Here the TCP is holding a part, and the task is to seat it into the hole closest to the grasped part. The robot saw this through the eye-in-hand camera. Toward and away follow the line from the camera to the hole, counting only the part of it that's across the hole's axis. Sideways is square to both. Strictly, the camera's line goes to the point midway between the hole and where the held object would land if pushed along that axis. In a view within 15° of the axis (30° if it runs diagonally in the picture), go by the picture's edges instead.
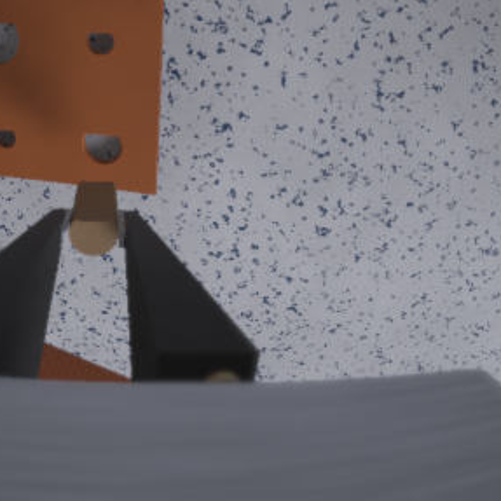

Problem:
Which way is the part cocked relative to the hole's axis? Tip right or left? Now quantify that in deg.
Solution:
8° left
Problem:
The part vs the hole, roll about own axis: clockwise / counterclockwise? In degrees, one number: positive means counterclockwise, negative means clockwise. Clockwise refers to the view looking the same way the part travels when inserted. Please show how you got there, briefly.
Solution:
Across its tip, its midline runs from (76, 191) to (117, 193)
Matched to the hole, that would run from (76, 192) to (117, 192)
So it's rolled about 1° clockwise
Answer: -1
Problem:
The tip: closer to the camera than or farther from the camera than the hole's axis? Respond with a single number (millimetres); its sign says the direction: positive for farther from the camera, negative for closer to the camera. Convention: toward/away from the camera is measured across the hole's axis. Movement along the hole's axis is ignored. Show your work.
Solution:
Tip at (96, 192), hole at (101, 146)
Gap along the axis ≈ 25.9 mm
Pushed straight in, it lands at (113, 162)
Its miss has a component of 7.8 px farther from the camera
Scale that way ≈ 2.01 px/mm
Offset = 7.8 / 2.01 = 3.9 mm
Answer: 3.9
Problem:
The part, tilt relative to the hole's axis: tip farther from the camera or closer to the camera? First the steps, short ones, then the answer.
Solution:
Tip at (96, 192)
30 mm back along its center line: (94, 225)
If it were straight, that would be at (71, 236)
The difference has a component of 18.5 px closer to the camera
At about 2.3 px/mm, that's 18.5 / 2.3 = 8.0 mm
Its back end leans asin(8.0 / 30) = 15° that way, so its tip points farther from the camera
Answer: farther
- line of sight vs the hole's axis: 30°
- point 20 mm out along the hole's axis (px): (87, 167)
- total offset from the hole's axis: 8.9 mm
